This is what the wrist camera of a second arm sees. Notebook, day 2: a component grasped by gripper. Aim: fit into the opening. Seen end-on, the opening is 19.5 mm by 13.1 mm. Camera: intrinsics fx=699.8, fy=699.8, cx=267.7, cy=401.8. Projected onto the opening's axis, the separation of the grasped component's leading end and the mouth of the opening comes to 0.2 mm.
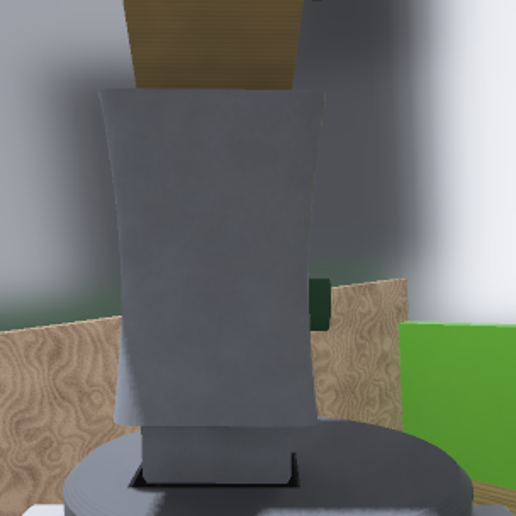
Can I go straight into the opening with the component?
Yes. It's lined up and straight, so guide it straight in.

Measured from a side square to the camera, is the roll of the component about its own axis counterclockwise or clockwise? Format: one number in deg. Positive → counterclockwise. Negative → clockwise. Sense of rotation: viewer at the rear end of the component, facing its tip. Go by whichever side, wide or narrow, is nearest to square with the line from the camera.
-4
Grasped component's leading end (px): (219, 469)
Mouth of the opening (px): (217, 468)
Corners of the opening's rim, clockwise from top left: (148, 453), (293, 453), (297, 487), (129, 487)
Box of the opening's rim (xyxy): [129, 453, 297, 487]
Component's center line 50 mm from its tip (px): (216, 27)
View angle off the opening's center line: 71 degrees
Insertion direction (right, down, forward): [0.00, 0.97, 0.23]
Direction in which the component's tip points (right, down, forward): [-0.01, 0.97, 0.23]
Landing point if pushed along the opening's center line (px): (219, 470)
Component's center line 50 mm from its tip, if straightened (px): (212, 27)
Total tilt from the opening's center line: 0 degrees
